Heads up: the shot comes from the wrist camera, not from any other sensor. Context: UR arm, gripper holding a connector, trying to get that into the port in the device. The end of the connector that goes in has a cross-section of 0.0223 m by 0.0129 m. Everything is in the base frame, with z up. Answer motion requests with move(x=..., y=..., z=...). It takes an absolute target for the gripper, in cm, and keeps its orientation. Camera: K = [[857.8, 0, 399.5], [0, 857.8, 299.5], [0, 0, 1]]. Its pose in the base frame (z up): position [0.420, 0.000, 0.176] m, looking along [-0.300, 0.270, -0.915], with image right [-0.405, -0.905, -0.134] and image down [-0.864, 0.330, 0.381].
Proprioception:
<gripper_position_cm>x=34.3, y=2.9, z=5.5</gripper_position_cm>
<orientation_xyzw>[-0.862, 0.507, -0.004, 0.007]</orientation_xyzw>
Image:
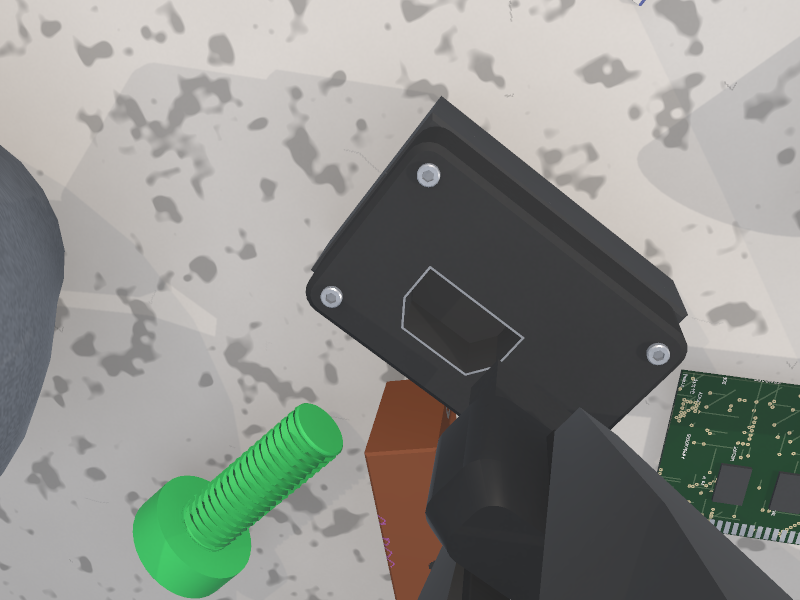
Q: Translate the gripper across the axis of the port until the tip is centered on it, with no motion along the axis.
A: move(x=35.8, y=3.8, z=5.5)

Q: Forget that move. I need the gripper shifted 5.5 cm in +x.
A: move(x=39.8, y=2.9, z=5.5)

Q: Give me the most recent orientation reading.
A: [-0.862, 0.507, -0.004, 0.007]
